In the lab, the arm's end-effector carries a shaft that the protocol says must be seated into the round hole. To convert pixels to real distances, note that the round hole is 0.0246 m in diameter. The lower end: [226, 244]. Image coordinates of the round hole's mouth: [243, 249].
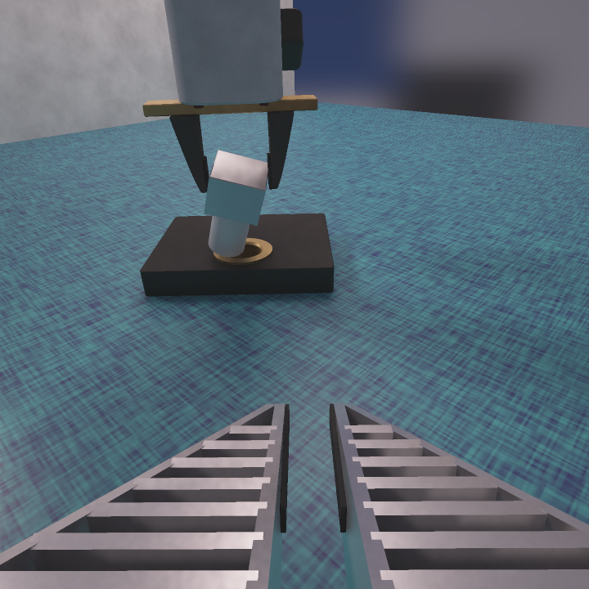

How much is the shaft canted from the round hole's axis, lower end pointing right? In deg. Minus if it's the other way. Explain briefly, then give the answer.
Lower end at [226, 244]
50 mm back along its center line: [238, 181]
If it were straight, that would be at [218, 170]
The difference has a component of 19.3 px right
At about 1.66 px/mm, that's 19.3 / 1.66 = 11.6 mm
Its back end leans asin(11.6 / 50) = 13° that way, so its lower end points left
Answer: -13
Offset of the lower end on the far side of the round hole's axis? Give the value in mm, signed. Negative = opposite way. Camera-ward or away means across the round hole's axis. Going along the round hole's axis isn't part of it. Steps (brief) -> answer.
Lower end at [226, 244], round hole at [243, 249]
Gap along the axis ≈ 4.6 mm
Pushed straight in, it lands at [227, 251]
Its miss has a component of 0.1 px closer to the camera
Scale that way ≈ 0.61 px/mm
Offset = 0.1 / 0.61 = 0.2 mm
Answer: -0.2
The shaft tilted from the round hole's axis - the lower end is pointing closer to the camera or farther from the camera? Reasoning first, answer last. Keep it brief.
If it were straight, the shaft would be seen about 66° from end-on
It's seen about 50° from end-on
Its back end leans 66 - 50 = 16° closer to the camera, so its lower end points farther from the camera
Answer: Farther
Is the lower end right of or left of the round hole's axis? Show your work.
Lower end at [226, 244], round hole at [243, 249]
Gap along the axis ≈ 4.6 mm
Pushed straight in, it lands at [227, 251]
Its miss has a component of 15.9 px left
Scale that way ≈ 1.48 px/mm
Offset = 15.9 / 1.48 = 10.7 mm
Answer: Left
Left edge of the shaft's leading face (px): [208, 243]
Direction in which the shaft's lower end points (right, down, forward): [-0.26, 0.68, 0.68]
